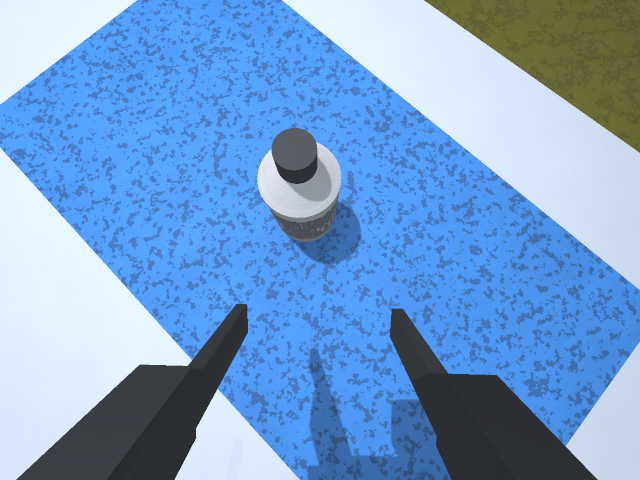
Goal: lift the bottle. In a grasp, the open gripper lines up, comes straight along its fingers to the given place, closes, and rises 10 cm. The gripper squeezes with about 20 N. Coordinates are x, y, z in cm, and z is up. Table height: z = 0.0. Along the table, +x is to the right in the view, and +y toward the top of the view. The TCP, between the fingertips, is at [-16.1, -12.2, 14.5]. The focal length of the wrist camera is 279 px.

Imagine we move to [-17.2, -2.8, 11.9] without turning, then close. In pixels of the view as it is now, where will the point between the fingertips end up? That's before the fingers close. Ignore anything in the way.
[303, 173]

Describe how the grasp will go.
It's held firmly, and lifts cleanly.

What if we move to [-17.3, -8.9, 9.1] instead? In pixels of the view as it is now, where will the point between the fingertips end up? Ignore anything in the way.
[302, 266]

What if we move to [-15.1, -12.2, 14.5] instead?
[337, 320]

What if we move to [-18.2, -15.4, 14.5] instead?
[277, 385]

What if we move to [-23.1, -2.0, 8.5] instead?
[232, 182]

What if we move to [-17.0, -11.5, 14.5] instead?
[301, 306]

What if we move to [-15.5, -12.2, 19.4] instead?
[333, 334]

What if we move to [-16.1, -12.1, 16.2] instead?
[319, 323]

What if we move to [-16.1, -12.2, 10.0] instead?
[319, 314]
